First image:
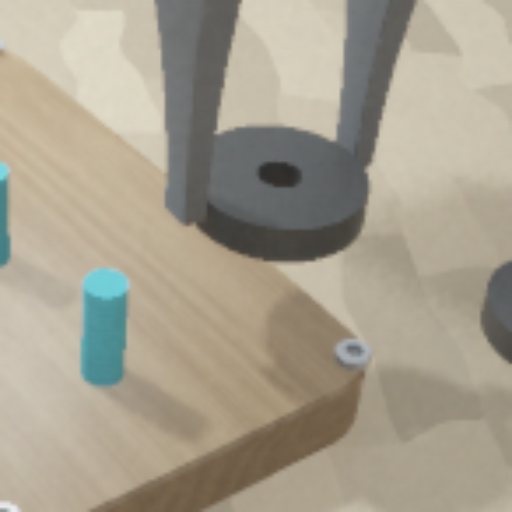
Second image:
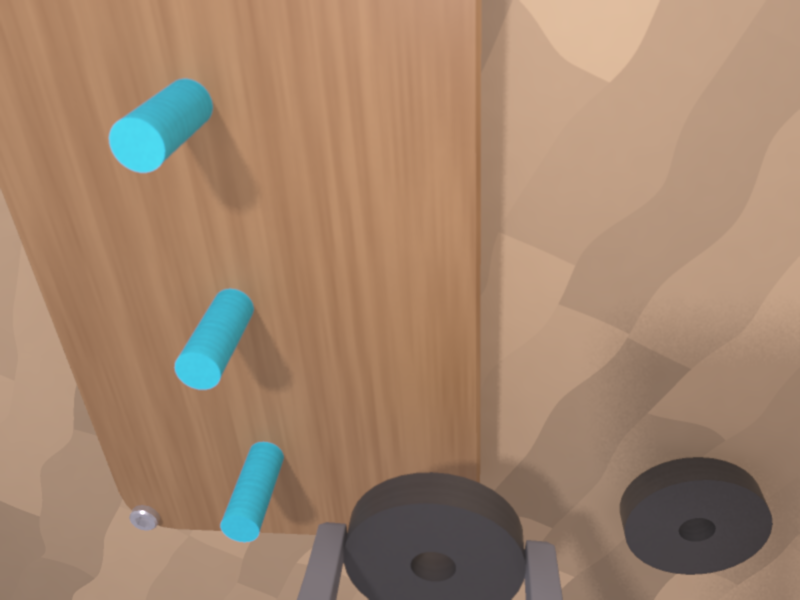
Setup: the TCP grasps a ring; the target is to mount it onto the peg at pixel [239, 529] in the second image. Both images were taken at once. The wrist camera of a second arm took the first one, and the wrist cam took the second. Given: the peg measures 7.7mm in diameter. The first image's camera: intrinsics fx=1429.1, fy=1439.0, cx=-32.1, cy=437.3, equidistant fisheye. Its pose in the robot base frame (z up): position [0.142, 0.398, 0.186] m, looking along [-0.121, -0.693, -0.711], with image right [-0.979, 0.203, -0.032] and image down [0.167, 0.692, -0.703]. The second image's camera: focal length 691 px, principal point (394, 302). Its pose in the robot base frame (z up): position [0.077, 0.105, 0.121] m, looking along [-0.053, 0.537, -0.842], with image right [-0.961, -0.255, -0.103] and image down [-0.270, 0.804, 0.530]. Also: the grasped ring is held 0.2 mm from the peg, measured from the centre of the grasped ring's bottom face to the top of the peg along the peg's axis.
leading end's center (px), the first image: (275, 208)
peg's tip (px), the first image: (105, 283)
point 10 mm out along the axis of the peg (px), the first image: (107, 235)
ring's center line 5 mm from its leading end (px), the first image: (278, 185)
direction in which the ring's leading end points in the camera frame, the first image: [0.03, 0.71, 0.71]
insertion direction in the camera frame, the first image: [0.03, 0.70, 0.71]
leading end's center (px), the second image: (435, 533)
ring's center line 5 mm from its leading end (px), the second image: (433, 555)
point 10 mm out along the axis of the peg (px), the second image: (223, 573)
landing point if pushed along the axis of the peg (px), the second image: (435, 532)
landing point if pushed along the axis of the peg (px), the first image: (275, 209)
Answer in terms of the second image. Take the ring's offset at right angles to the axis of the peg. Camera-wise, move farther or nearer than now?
Farther
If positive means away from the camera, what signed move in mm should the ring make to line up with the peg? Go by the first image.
-25.6 mm
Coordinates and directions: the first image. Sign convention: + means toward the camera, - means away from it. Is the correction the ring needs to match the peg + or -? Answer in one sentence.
The correction is +.
